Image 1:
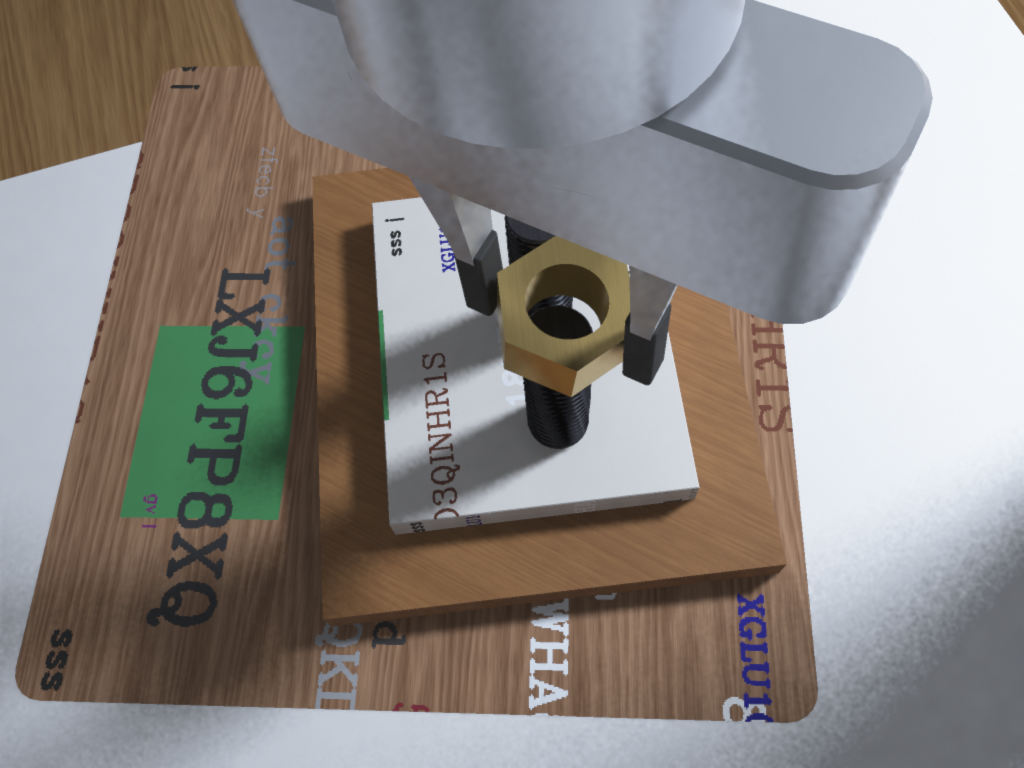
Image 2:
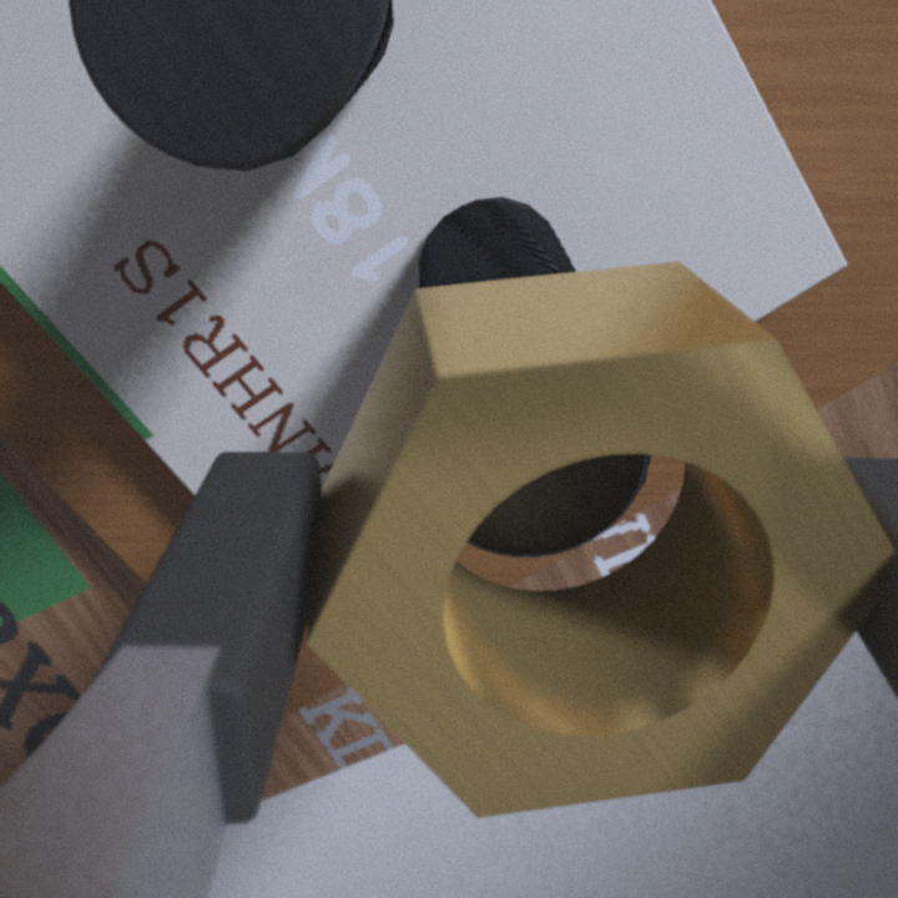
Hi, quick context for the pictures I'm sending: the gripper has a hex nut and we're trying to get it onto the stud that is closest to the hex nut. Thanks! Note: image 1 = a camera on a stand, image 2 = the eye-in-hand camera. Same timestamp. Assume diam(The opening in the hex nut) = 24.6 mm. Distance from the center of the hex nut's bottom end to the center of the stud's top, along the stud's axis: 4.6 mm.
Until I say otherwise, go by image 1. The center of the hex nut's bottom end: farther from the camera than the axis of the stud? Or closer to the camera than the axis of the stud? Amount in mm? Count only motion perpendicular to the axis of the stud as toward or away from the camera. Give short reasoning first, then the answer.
Image 1: leading end at [561, 330], stud at [556, 336]
Image 2: leading end at [554, 478], stud at [532, 459]
Let g be the gap along the axis, d the offset away from image 1's camera, and s the offset to the right in image 1
s ≈ 1.6 mm
In image 1 it looks 1.6 mm out along the axis: 0.46 g + 0.89 d - 0.01 s = 1.6
In image 2 it looks 2.1 mm out along the axis: 0.44 g - 0.87 d - 0.23 s = 2.1
Solving: g = 4.5 mm, d = -0.5 mm
Final answer: closer, 0.5 mm

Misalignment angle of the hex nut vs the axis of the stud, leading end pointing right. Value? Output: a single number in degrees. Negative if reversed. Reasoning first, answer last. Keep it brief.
Leading end at [561, 330]
20 mm back along its center line: [566, 301]
If it were straight, that would be at [561, 298]
The difference has a component of 5.2 px right
At about 3.45 px/mm, that's 5.2 / 3.45 = 1.5 mm
Its rear end leans asin(1.5 / 20) = 4° that way, so its leading end points left
Final answer: -4

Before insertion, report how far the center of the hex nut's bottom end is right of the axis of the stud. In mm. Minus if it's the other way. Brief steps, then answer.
Leading end at [561, 330], stud at [556, 336]
Gap along the axis ≈ 4.6 mm
Pushed straight on, it lands at [561, 337]
Its miss has a component of 5.0 px right
Scale that way ≈ 3.18 px/mm
Offset = 5.0 / 3.18 = 1.6 mm
Final answer: 1.6
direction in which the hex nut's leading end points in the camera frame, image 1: [-0.03, 0.37, 0.93]
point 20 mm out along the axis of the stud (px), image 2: [555, 571]
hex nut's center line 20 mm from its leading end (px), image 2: [609, 601]
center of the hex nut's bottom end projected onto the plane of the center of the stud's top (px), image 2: [549, 456]
